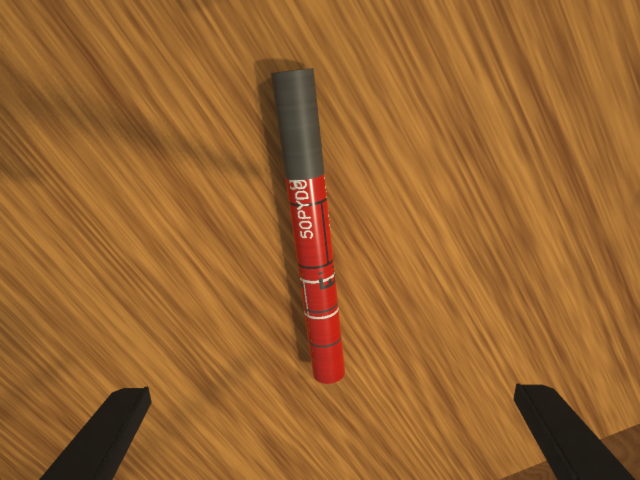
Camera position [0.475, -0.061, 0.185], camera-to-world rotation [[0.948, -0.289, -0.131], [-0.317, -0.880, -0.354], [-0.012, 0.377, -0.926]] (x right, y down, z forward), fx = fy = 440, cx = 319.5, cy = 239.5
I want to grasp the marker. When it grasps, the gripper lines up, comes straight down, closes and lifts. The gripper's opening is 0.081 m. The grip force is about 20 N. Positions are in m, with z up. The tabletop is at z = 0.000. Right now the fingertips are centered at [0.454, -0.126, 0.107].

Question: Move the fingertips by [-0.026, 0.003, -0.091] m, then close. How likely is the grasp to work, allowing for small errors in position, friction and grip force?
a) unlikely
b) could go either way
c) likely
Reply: a

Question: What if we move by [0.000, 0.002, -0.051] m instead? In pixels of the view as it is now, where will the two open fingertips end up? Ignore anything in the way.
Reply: [204, 279] and [450, 276]

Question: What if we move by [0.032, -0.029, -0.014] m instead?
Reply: [326, 408] and [633, 406]

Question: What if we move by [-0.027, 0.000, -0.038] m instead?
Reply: [117, 330] and [377, 327]
